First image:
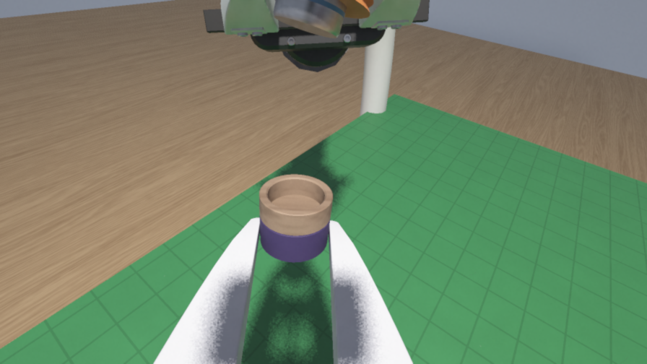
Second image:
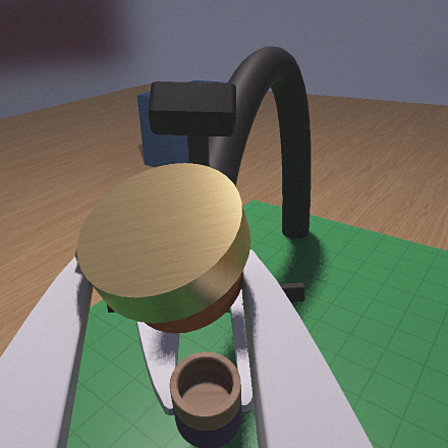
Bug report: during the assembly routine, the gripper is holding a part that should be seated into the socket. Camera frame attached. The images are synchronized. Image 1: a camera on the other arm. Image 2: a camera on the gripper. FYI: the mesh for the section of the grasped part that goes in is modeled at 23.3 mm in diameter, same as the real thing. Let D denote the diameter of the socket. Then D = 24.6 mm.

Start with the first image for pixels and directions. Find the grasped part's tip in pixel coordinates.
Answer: [305, 27]

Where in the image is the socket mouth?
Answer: [296, 192]

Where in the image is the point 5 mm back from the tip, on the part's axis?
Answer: [309, 11]

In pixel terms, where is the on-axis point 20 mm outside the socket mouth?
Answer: [298, 150]

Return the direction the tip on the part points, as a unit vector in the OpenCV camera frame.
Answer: [-0.28, 0.90, 0.33]

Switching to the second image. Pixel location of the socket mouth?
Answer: [205, 382]

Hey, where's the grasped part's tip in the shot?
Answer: [193, 292]

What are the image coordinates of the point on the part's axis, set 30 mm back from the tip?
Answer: [166, 239]

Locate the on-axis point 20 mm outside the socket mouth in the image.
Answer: [202, 353]

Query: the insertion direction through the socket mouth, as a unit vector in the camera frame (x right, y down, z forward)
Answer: [0.08, 0.84, 0.54]

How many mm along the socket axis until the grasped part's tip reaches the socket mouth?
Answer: 63.1 mm

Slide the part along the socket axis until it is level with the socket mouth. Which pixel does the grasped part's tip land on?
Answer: [204, 397]

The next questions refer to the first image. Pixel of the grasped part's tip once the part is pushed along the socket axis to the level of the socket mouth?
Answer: [297, 183]

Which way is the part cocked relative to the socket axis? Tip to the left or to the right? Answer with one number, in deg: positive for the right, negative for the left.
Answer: -12

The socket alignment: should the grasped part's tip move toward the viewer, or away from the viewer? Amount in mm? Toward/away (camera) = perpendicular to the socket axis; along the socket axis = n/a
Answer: Toward, 7.2 mm

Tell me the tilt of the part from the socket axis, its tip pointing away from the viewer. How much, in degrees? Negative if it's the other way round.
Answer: -10

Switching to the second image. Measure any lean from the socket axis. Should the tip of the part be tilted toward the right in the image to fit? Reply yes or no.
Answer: no

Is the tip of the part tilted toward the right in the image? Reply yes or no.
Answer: yes

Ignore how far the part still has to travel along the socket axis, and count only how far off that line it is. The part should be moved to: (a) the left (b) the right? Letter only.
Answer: b

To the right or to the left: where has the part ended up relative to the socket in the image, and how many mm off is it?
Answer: To the left, 0.8 mm
